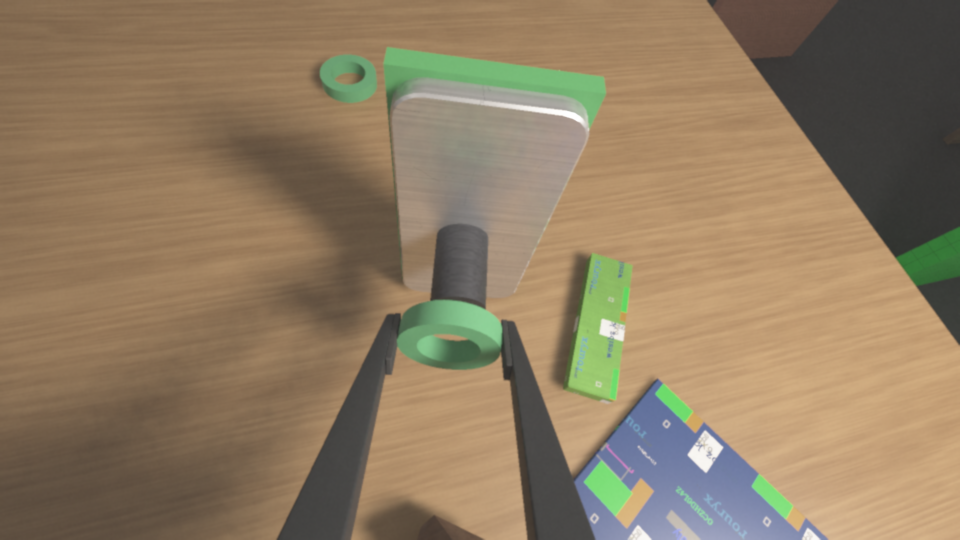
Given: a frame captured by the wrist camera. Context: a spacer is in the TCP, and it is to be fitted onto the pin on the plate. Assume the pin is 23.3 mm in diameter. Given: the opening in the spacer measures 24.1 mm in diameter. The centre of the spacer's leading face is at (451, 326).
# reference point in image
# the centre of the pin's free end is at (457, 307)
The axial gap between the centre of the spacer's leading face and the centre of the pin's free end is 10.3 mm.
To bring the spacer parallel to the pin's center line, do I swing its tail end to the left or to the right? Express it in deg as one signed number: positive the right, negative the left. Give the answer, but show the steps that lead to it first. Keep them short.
Leading end at (451, 326)
10 mm back along its center line: (448, 349)
If it were straight, that would be at (449, 351)
The difference has a component of 1.1 px to the left
At about 2.67 px/mm, that's 1.1 / 2.67 = 0.4 mm
Its tail end leans asin(0.4 / 10) = 2° that way, so its leading end points to the right
=> 2
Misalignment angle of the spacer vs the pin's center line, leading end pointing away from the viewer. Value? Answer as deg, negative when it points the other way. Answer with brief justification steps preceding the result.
If it were straight, the spacer would be seen about 70° from end-on
It's seen about 62° from end-on
Its tail end leans 70 - 62 = 8° toward the viewer, so its leading end points away from the viewer
=> 8
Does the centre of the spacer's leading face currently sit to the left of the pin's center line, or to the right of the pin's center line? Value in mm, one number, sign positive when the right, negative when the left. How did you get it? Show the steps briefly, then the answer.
Leading end at (451, 326), pin at (457, 307)
Gap along the axis ≈ 10.3 mm
Pushed straight on, it lands at (453, 301)
Its miss has a component of 4.7 px to the left
Scale that way ≈ 2.47 px/mm
Offset = 4.7 / 2.47 = 1.9 mm
=> -1.9
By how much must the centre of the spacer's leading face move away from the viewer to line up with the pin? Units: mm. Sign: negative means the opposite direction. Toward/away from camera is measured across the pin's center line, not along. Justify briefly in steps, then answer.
Leading end at (451, 326), pin at (457, 307)
Gap along the axis ≈ 10.3 mm
Pushed straight on, it lands at (453, 301)
Its miss has a component of 6.0 px toward the viewer
Scale that way ≈ 0.94 px/mm
Offset = 6.0 / 0.94 = 6.4 mm
=> 6.4
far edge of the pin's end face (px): (456, 317)
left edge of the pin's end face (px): (429, 305)
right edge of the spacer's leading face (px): (501, 331)
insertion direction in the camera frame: [0.04, -0.89, 0.46]
